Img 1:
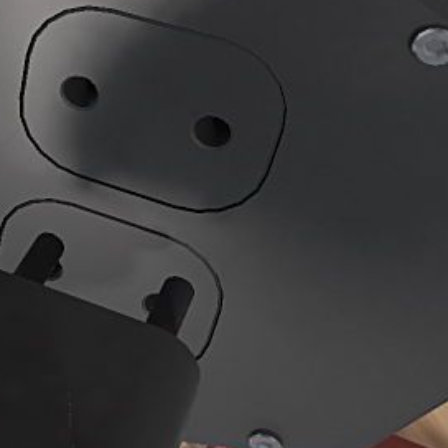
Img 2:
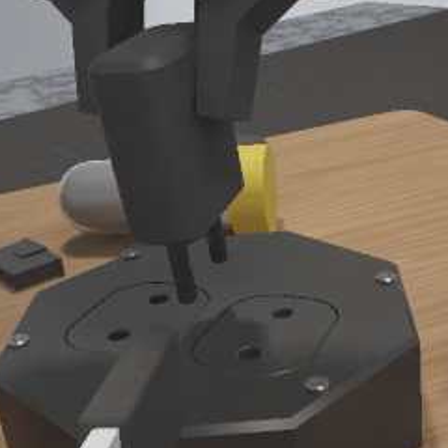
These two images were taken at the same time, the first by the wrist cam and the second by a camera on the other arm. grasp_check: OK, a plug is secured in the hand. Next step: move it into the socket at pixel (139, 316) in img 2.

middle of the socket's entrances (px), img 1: [144, 112]
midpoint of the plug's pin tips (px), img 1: [113, 264]
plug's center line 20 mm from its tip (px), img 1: [63, 357]
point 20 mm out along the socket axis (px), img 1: [106, 195]
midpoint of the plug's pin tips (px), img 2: [205, 279]
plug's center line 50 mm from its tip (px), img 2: [159, 68]
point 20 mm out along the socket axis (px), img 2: [124, 241]
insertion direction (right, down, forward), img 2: [0.08, 0.89, 0.45]
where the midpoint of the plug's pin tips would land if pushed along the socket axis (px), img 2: [211, 320]
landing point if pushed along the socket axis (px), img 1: [132, 218]

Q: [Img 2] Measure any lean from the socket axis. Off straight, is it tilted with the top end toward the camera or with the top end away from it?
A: Top toward

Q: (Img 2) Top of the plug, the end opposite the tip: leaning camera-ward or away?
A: Camera-ward

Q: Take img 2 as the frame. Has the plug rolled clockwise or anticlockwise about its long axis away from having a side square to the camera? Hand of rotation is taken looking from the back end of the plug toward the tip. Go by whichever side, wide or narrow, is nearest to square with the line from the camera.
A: clockwise

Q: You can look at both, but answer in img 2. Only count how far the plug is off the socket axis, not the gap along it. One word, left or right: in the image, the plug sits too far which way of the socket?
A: right

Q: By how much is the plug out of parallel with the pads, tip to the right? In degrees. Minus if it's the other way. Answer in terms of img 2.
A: 3

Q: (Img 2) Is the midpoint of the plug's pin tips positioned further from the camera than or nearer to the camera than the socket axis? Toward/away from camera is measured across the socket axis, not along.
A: nearer

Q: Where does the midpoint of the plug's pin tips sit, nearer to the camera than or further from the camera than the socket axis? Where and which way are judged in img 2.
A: nearer

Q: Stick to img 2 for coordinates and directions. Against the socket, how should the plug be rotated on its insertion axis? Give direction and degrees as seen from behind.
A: Clockwise 4°

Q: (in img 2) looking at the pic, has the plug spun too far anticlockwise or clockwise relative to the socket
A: anticlockwise

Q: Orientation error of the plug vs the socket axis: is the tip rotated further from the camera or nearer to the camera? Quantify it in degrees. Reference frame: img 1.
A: further, 1°

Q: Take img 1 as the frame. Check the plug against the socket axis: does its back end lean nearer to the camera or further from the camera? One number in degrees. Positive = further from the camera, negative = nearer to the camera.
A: -1
